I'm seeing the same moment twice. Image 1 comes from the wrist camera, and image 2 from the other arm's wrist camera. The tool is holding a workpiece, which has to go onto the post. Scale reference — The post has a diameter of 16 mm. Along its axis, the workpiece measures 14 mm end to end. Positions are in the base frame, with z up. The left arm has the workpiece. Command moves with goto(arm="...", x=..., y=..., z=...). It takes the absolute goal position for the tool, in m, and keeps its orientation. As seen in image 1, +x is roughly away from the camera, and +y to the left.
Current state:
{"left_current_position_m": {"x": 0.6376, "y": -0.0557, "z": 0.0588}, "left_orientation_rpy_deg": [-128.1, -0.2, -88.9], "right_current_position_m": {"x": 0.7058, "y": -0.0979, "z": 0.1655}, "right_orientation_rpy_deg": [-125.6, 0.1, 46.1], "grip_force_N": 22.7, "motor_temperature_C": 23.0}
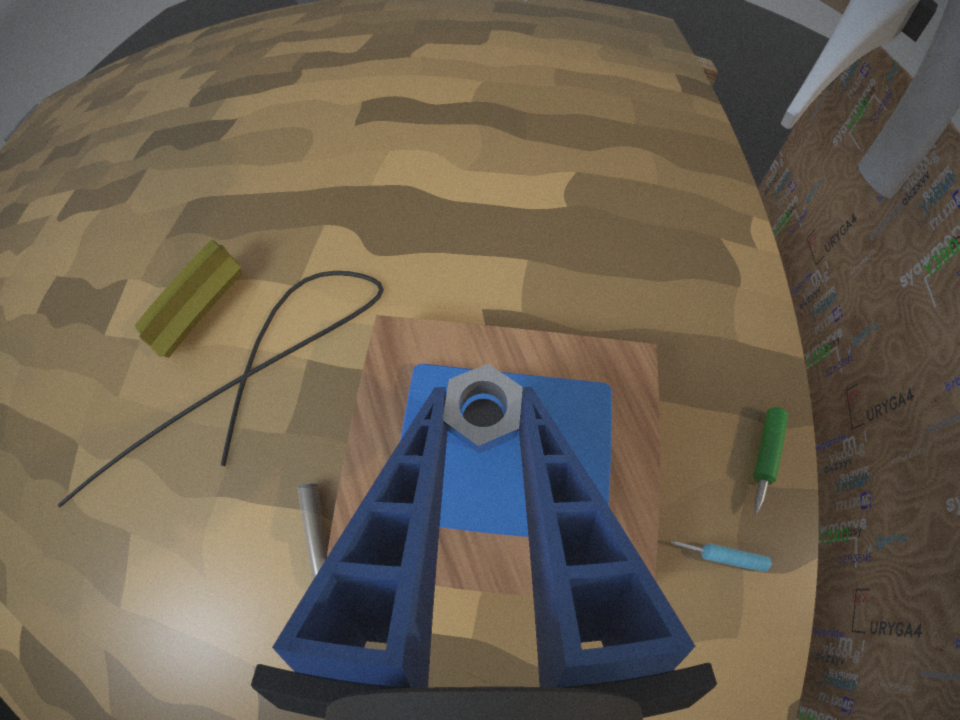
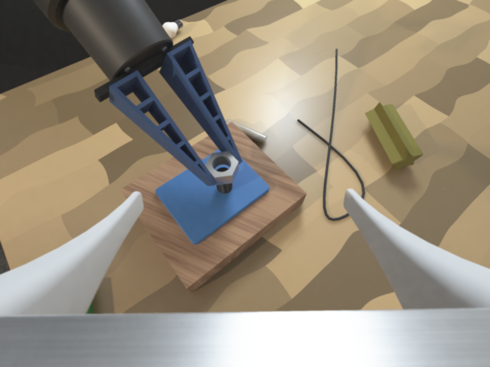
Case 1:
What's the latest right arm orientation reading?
[-125.6, 0.1, 46.1]
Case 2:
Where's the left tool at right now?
{"x": 0.6376, "y": -0.0557, "z": 0.0588}
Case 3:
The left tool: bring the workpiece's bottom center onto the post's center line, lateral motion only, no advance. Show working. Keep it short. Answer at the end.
Now at {"x": 0.6376, "y": -0.0557, "z": 0.0588}
Move by {"x": -0.0001, "y": 0.0000, "z": 0.0000}
x: 0.6376 - 0.0001 = 0.6375
y: -0.0557 + 0.0000 = -0.0557
z: 0.0588 + 0.0000 = 0.0588
Final answer: goto(arm="left", x=0.6375, y=-0.0557, z=0.0588)
